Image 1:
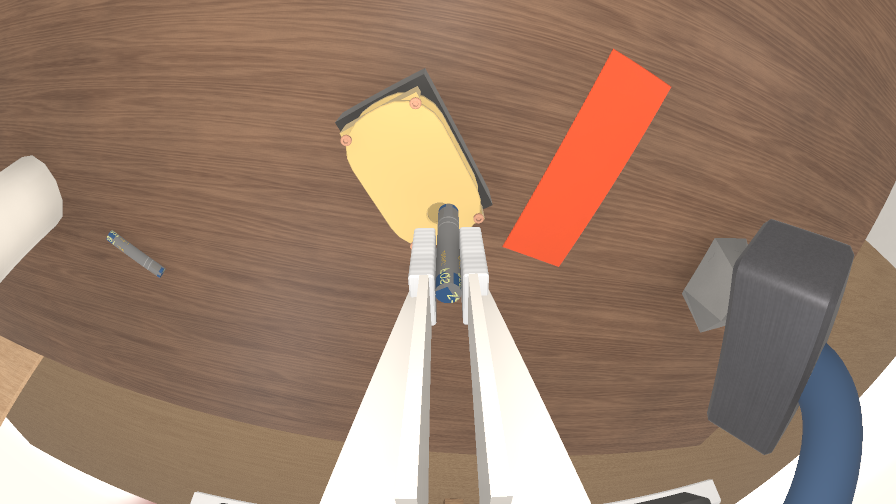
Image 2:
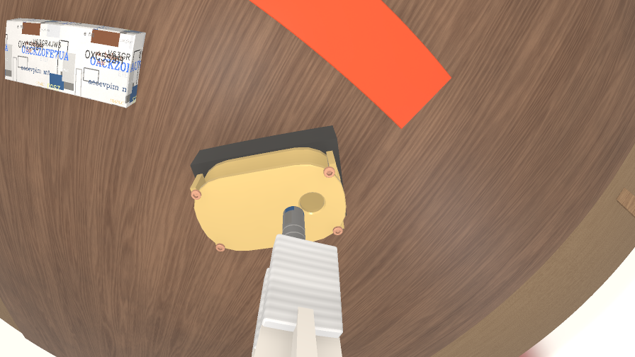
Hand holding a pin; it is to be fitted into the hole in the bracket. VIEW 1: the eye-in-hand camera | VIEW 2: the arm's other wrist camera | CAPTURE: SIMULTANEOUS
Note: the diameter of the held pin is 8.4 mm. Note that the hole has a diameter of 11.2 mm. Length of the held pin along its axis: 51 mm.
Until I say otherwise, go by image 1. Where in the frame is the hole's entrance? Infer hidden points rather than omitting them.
[439, 214]

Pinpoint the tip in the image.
[448, 212]

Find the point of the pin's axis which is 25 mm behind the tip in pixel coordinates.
[448, 246]

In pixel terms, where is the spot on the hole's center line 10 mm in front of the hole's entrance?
[439, 225]

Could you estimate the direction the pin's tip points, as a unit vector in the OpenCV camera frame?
[0.00, -0.57, 0.82]

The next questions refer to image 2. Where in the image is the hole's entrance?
[312, 203]

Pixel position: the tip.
[293, 214]

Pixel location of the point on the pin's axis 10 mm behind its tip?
[293, 231]

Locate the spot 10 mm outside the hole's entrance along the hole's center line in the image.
[313, 217]

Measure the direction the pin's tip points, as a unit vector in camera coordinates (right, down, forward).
[-0.07, -0.53, 0.84]

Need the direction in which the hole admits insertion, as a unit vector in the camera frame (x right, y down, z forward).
[-0.07, -0.51, 0.86]

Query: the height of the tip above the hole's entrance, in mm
16

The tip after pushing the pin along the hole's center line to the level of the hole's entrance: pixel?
[293, 192]

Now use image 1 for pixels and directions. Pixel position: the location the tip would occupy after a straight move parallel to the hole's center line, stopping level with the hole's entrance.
[447, 195]

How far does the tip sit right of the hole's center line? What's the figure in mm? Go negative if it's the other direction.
4

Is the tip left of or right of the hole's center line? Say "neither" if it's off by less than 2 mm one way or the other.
Right

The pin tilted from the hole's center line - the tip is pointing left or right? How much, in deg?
1.5° right

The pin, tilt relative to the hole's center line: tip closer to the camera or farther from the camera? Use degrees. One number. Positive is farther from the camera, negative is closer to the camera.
-0.1

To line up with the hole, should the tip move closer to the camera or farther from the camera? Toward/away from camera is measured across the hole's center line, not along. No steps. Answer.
Farther

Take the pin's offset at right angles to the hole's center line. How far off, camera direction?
10 mm too close to the camera.

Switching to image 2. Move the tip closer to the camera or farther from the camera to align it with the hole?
Farther

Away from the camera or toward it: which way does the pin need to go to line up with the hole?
away

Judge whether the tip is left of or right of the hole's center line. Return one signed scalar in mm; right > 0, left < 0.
-8

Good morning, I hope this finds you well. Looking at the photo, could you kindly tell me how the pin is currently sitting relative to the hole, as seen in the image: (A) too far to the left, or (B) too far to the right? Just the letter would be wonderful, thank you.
A
